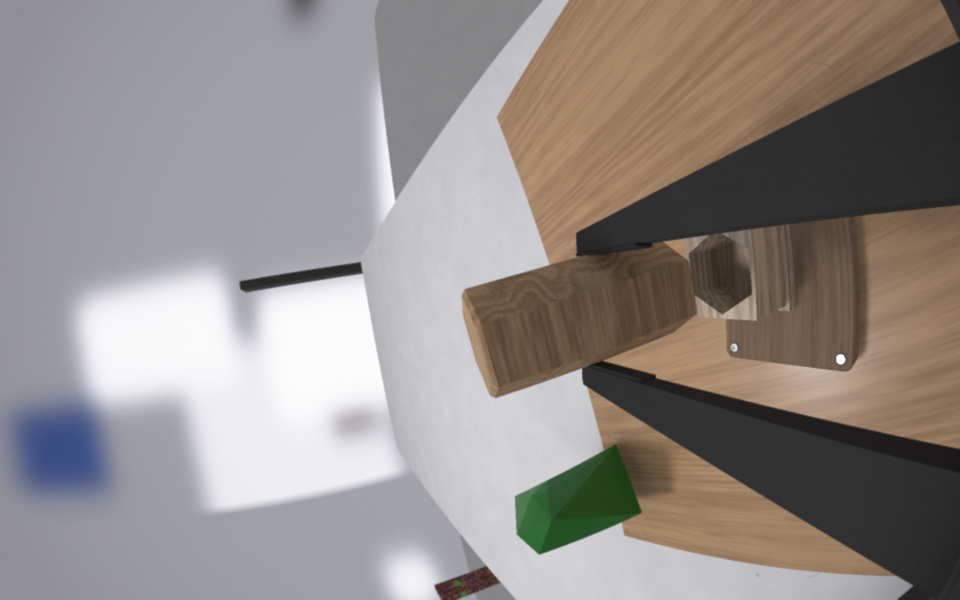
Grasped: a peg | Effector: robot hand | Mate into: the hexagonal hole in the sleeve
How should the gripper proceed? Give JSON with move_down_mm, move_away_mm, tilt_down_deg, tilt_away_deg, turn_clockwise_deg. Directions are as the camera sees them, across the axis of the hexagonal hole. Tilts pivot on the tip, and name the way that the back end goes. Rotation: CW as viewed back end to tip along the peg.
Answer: {"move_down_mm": 0.0, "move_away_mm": -0.1, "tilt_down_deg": -5, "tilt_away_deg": -16, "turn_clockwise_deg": 0}
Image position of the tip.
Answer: [668, 284]
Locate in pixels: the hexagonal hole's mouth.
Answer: [719, 272]
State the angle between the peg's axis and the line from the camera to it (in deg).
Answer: 55
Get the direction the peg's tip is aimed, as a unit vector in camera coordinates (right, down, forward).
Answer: [0.95, -0.28, 0.14]
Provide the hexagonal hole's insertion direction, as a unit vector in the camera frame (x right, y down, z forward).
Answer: [0.90, -0.16, 0.40]
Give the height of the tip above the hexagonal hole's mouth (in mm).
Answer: 31.3
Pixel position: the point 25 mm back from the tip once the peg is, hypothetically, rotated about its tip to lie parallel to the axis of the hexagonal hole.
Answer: [610, 297]
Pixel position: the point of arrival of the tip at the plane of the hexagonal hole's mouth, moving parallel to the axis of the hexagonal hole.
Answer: [719, 272]
